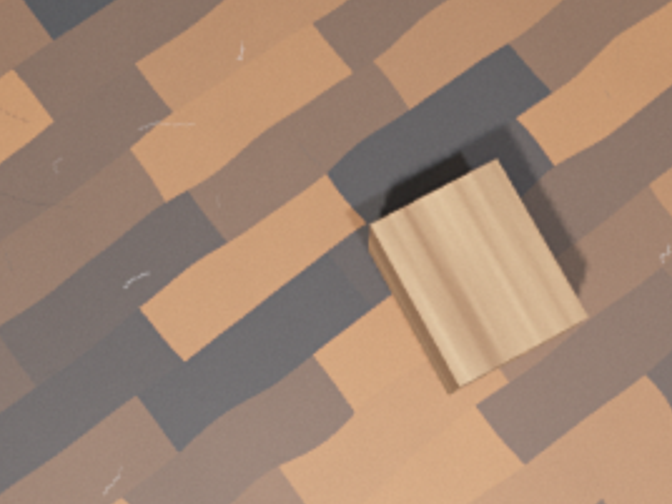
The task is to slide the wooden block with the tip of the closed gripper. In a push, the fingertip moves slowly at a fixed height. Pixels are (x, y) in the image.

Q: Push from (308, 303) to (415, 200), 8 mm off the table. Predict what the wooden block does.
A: It slides, and turns clockwise by about 55° (seen from above).
